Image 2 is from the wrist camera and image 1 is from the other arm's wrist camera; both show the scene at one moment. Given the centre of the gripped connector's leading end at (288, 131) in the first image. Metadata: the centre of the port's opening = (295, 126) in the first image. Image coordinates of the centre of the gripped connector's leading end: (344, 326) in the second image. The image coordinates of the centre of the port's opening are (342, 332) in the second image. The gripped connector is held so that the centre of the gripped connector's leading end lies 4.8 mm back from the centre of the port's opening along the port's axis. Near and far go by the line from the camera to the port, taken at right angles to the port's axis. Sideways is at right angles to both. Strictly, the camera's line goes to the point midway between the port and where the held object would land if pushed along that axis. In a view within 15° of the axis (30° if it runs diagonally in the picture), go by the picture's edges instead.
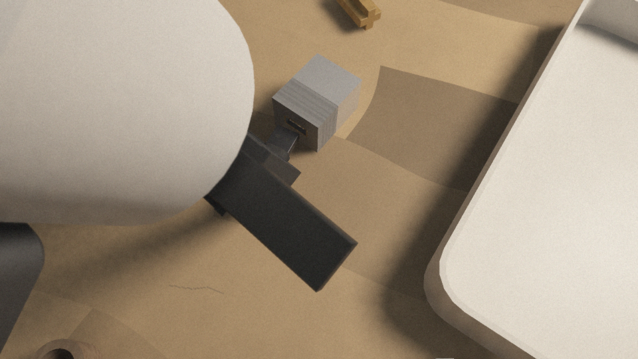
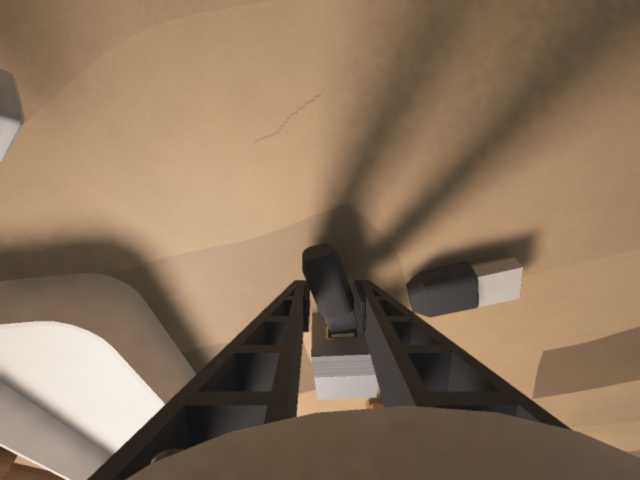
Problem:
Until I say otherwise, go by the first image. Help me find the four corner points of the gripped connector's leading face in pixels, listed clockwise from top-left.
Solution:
(277, 124), (299, 133), (299, 138), (277, 129)
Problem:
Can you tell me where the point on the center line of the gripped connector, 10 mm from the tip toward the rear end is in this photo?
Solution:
(278, 147)
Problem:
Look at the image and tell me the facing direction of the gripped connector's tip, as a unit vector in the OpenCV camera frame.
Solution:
[0.43, -0.80, 0.41]
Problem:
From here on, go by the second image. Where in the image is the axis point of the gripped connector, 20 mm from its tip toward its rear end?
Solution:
(332, 293)
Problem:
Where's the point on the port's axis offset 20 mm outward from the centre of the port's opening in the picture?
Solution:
(341, 300)
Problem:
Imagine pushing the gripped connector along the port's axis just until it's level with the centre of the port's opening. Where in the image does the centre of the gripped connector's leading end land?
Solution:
(344, 333)
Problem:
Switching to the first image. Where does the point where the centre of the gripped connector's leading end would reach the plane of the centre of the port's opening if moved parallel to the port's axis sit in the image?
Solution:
(294, 124)
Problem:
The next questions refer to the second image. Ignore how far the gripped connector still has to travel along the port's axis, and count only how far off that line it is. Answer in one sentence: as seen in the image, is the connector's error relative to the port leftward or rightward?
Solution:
Its error is rightward.
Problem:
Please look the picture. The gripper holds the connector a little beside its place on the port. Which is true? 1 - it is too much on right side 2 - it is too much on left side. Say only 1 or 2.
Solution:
1
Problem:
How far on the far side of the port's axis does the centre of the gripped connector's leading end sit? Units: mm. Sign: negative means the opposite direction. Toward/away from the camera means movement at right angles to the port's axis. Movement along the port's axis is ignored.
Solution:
0
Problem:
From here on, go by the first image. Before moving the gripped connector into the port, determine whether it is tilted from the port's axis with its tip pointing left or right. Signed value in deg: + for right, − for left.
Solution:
-11
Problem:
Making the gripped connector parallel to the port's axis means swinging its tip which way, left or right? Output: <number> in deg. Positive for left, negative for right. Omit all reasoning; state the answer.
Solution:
-11
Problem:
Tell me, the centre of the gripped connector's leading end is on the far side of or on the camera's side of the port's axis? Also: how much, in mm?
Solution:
0 mm
